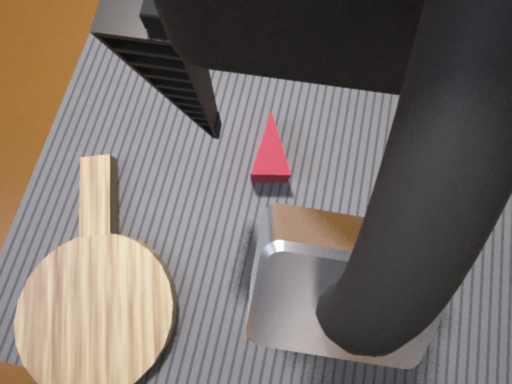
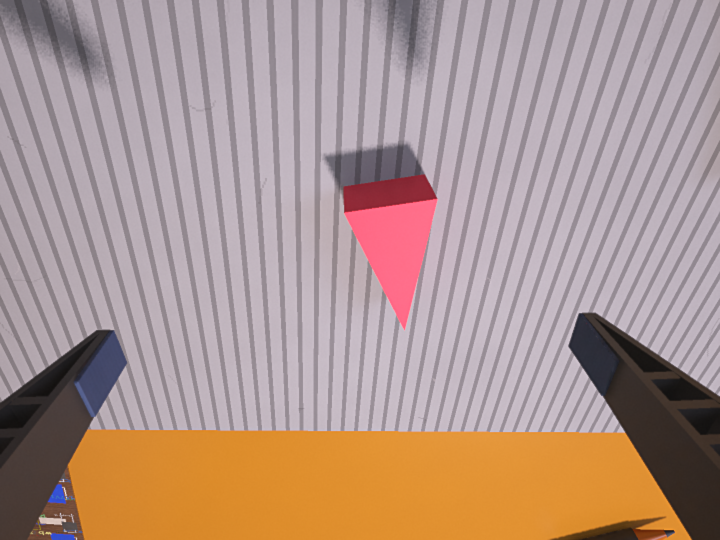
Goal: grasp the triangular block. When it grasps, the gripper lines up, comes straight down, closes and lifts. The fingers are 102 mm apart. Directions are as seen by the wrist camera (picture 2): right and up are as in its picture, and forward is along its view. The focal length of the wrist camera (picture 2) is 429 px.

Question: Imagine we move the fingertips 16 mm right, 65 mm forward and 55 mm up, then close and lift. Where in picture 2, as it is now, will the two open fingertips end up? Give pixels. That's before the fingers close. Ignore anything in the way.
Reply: [260, 167] and [529, 160]

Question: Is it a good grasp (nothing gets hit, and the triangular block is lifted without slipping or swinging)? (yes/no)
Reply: no

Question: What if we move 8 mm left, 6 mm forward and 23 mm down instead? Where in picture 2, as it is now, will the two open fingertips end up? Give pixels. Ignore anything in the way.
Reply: [101, 439] and [527, 421]

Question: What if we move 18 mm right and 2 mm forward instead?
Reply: [203, 343] and [646, 327]

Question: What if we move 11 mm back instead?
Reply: [91, 355] and [598, 337]
